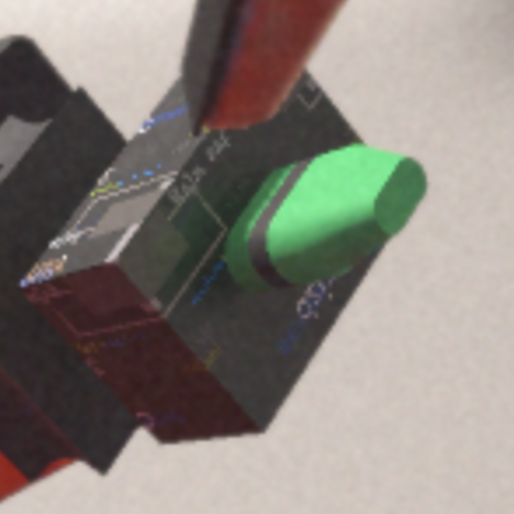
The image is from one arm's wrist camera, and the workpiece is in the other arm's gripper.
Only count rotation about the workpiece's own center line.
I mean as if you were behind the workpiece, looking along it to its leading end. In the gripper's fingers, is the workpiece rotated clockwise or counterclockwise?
clockwise
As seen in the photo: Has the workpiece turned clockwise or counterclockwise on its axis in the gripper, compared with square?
counterclockwise
